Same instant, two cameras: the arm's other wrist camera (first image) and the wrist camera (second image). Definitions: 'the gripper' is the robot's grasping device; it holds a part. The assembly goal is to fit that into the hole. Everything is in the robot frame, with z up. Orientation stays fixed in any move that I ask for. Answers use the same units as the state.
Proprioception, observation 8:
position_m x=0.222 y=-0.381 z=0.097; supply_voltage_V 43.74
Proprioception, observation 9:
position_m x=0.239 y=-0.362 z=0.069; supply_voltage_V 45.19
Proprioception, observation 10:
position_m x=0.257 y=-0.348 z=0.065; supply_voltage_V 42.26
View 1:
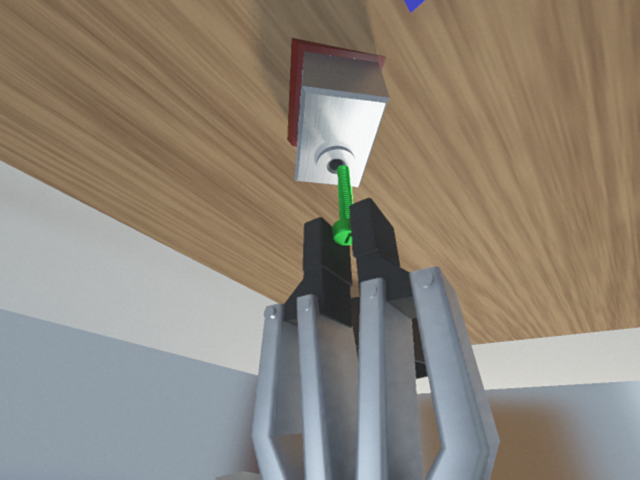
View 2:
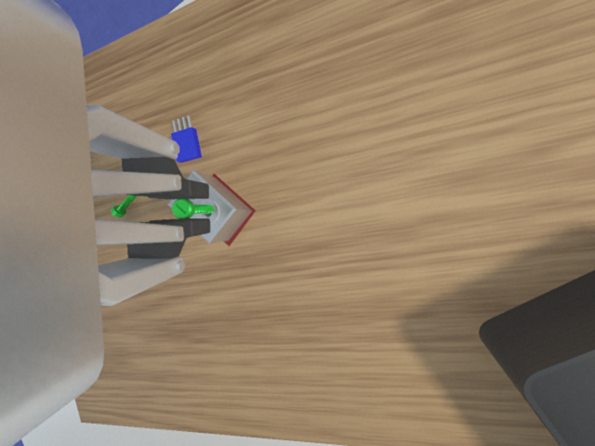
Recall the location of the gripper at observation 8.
x=0.222 y=-0.381 z=0.097

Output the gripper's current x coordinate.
0.257

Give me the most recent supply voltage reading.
42.26 V
